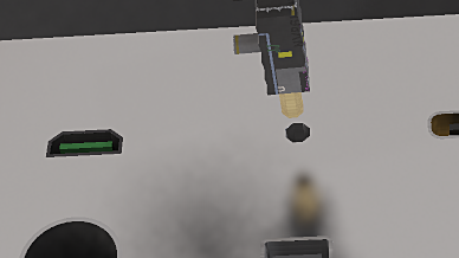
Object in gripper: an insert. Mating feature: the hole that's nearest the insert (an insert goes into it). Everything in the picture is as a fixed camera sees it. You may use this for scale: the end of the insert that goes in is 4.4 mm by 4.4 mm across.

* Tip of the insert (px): (292, 109)
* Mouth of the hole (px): (297, 132)
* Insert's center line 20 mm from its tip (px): (282, 44)
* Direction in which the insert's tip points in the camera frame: [0.12, 0.71, 0.70]
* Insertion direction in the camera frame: [0.12, 0.71, 0.70]
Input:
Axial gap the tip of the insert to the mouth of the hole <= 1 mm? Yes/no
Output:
No
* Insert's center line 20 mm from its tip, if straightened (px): (282, 44)
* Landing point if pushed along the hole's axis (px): (298, 146)
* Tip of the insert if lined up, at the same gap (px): (292, 95)
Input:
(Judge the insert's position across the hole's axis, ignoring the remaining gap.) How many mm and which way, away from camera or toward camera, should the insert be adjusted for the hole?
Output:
3.6 mm away from the camera.
